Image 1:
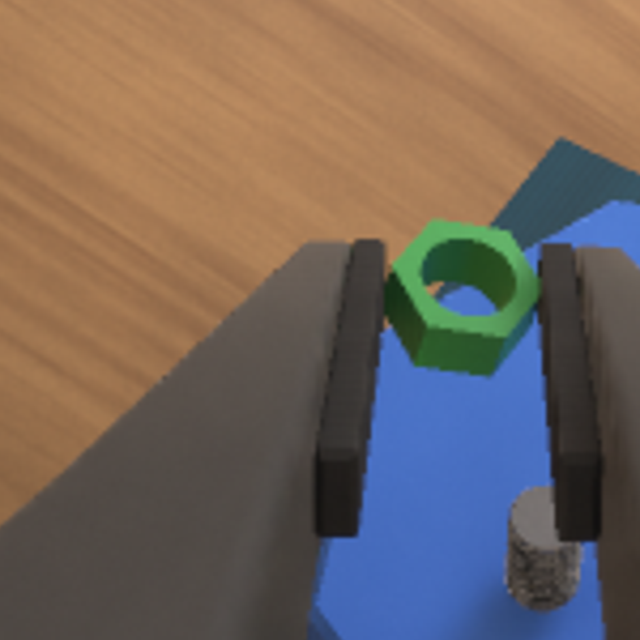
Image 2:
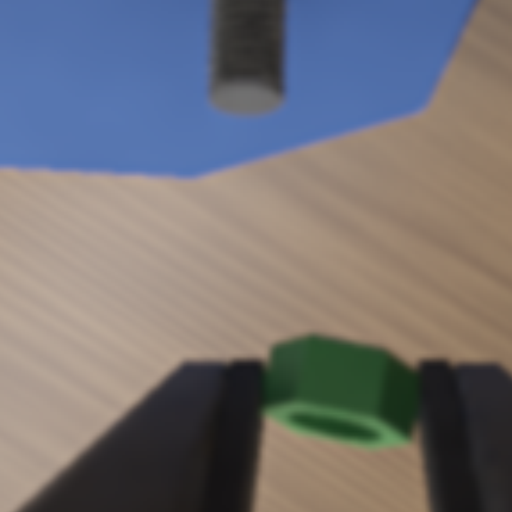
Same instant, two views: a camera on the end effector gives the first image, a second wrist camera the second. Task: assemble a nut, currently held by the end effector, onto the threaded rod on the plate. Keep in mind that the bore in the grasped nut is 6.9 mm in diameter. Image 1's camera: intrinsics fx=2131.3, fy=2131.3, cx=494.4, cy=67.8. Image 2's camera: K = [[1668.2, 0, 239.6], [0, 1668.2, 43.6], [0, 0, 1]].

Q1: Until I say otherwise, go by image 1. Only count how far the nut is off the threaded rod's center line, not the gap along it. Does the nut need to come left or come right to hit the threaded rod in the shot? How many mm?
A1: Right, 7.5 mm
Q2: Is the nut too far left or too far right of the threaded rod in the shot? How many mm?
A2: Left, 7.5 mm
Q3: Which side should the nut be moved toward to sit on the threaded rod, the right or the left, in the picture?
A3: right
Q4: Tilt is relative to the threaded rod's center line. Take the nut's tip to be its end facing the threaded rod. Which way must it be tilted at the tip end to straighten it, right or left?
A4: right
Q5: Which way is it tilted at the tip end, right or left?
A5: left
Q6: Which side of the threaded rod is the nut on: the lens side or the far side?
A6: the far side
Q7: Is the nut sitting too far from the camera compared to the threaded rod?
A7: Yes
